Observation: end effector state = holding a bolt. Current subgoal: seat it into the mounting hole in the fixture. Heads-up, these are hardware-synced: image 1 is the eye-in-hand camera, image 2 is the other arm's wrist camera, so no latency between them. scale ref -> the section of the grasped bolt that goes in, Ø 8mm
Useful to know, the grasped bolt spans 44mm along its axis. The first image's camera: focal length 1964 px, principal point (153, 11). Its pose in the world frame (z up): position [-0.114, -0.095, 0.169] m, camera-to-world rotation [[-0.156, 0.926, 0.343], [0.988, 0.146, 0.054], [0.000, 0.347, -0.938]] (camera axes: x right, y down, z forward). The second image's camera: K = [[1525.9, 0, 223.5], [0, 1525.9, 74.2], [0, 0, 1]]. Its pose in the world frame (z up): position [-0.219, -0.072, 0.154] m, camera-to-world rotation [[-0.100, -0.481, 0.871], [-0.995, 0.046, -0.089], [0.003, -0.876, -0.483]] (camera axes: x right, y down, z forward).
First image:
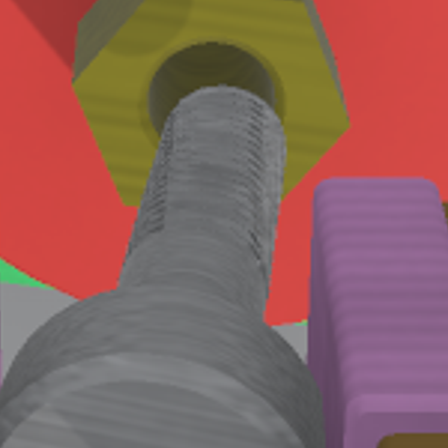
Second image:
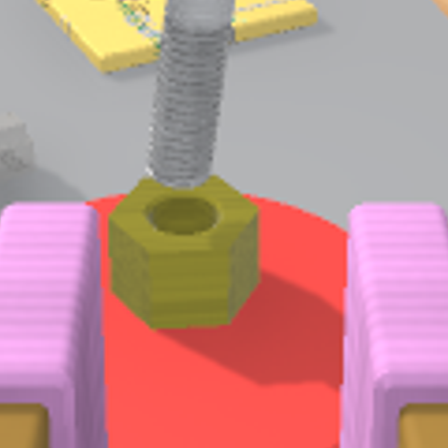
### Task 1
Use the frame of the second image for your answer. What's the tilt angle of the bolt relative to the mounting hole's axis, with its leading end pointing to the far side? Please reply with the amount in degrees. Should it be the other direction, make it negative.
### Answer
1

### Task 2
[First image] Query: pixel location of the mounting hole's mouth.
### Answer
(211, 105)

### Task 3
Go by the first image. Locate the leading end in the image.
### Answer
(224, 142)

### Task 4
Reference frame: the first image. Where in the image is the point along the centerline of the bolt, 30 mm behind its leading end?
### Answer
(176, 370)

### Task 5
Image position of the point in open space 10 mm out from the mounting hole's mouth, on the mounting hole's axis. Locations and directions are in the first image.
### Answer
(216, 170)

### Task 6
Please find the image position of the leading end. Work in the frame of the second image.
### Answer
(178, 171)

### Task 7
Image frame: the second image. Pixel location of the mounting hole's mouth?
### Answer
(184, 212)

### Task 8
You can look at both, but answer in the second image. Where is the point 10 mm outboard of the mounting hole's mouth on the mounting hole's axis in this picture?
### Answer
(183, 141)

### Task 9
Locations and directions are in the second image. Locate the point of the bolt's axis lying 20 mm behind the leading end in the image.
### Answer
(197, 24)

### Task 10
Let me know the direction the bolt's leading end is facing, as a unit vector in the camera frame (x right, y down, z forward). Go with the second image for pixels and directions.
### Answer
[-0.12, 0.86, 0.49]

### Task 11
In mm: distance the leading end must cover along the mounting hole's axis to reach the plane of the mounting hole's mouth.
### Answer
5.9 mm

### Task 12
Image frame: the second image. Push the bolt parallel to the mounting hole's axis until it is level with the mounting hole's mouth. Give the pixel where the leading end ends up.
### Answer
(179, 212)

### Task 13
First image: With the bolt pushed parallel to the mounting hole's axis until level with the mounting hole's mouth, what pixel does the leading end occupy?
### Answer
(221, 105)

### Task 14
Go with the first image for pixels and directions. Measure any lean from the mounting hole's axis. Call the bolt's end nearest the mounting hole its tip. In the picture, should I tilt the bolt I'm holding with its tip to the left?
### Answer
Yes

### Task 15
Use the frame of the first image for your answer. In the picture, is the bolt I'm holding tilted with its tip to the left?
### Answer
No

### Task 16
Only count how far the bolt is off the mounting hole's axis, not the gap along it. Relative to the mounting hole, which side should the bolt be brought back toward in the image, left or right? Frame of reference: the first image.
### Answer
Left

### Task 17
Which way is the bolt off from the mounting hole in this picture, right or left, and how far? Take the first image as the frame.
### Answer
Right, 0.6 mm
